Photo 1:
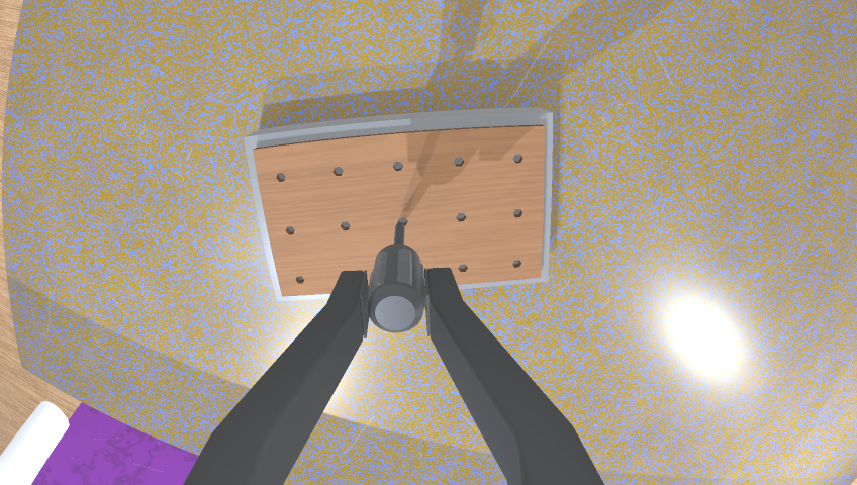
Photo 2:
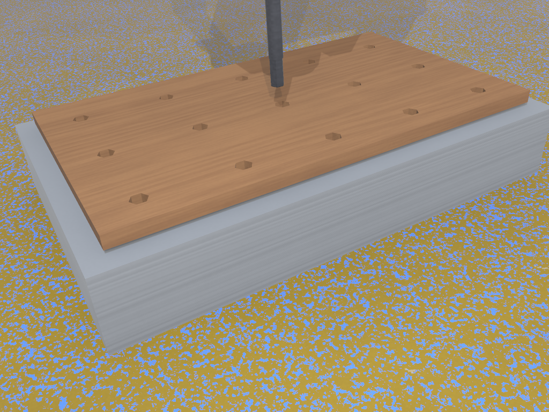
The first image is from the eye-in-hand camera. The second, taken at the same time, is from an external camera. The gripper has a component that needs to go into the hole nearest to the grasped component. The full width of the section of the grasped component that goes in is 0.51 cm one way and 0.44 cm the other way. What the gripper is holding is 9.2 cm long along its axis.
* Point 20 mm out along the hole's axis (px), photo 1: [402, 235]
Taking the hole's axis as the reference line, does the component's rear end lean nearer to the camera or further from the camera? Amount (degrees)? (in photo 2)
Further, 1.1 deg
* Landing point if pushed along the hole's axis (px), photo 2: [278, 104]
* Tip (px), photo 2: [277, 85]
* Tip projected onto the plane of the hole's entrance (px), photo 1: [400, 221]
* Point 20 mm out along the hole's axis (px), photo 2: [280, 49]
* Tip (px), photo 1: [400, 225]
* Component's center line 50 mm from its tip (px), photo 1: [397, 264]
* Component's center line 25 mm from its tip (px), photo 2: [273, 13]
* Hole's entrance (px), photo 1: [402, 221]
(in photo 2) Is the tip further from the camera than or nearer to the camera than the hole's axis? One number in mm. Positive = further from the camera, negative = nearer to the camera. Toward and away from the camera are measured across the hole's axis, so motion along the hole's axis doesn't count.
-0.4
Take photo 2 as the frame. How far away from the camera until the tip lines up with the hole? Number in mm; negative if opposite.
0.4
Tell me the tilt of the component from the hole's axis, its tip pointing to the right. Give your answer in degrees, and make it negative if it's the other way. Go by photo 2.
0.7
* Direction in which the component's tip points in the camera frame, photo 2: [0.06, 0.84, 0.54]
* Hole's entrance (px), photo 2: [282, 104]
